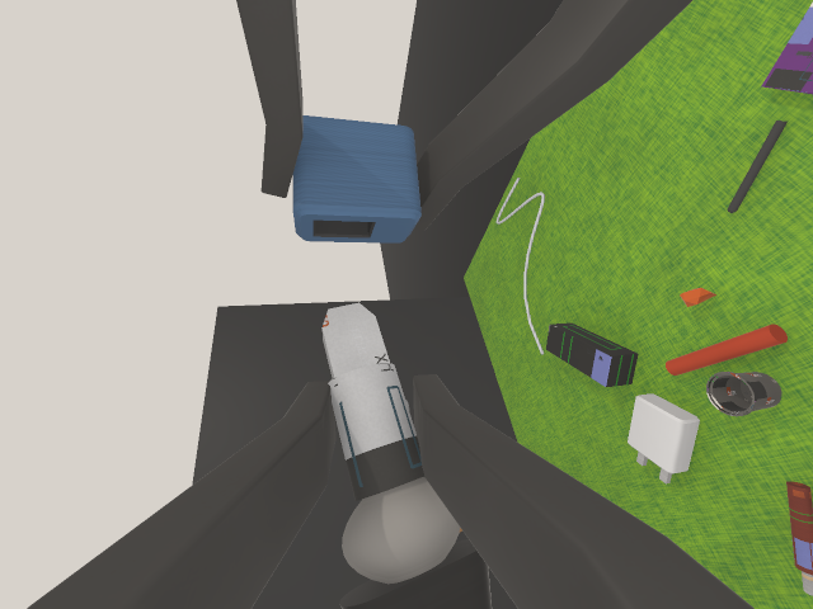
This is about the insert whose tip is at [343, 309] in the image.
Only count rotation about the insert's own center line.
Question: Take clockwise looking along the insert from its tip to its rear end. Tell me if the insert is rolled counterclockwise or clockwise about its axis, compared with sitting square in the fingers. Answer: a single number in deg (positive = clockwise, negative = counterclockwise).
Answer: -7.3
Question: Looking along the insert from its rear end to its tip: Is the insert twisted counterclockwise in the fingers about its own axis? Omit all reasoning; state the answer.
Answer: no
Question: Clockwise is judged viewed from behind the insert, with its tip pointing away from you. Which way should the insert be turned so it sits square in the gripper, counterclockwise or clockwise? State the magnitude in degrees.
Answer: 7.3° counterclockwise
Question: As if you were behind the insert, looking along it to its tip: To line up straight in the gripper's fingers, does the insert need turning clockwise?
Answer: no
